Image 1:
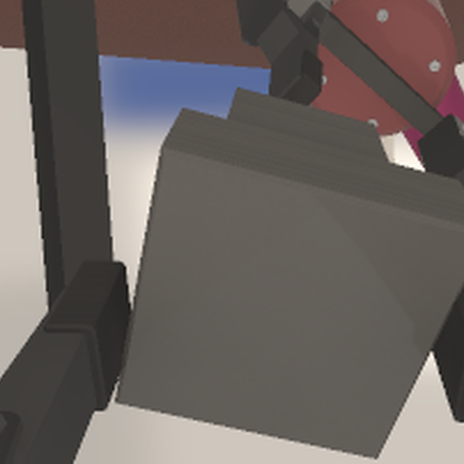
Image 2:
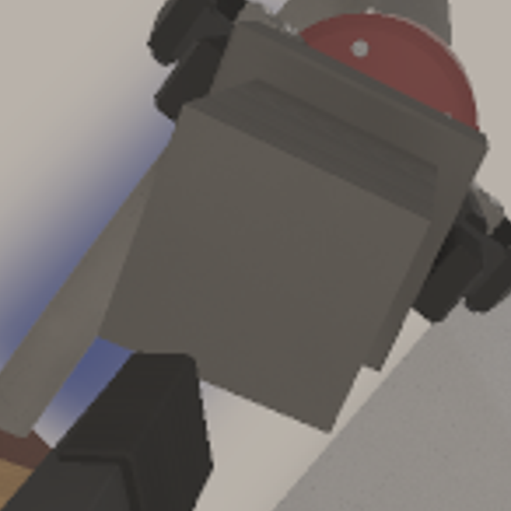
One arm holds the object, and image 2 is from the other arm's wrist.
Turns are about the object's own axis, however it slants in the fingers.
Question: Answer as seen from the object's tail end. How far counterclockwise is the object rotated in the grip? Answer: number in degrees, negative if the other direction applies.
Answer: -14
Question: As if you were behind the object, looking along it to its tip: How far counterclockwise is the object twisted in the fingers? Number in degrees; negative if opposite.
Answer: -14
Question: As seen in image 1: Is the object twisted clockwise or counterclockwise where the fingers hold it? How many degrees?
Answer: 14° clockwise
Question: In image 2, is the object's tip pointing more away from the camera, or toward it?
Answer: Toward
